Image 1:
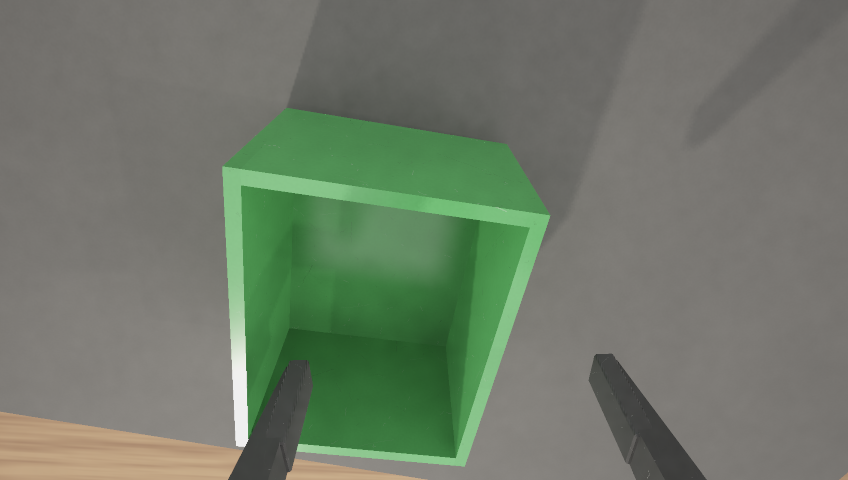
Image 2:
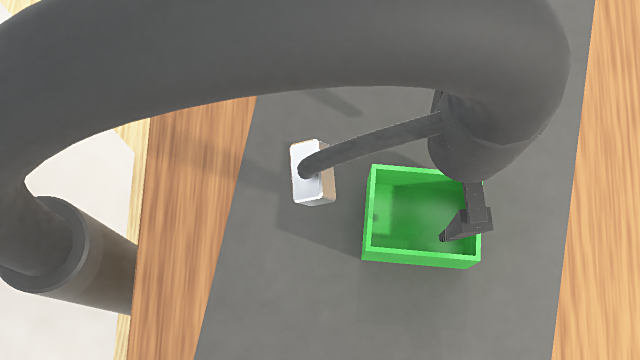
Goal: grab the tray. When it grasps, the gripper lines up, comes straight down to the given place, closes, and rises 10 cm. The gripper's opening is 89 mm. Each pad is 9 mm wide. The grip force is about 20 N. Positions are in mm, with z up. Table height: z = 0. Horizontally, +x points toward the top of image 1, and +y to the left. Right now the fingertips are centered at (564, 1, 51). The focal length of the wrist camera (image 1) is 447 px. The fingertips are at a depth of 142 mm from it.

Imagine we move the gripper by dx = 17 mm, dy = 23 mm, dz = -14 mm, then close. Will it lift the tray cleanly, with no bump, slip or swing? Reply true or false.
true

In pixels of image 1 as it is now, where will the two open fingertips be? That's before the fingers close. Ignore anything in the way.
(240, 305) and (514, 300)

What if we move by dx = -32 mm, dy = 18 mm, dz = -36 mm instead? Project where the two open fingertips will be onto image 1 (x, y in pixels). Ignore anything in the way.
(295, 364) and (506, 360)

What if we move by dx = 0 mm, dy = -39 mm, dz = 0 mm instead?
(435, 371) and (712, 365)

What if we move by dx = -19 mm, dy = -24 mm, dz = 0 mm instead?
(388, 412) and (650, 406)
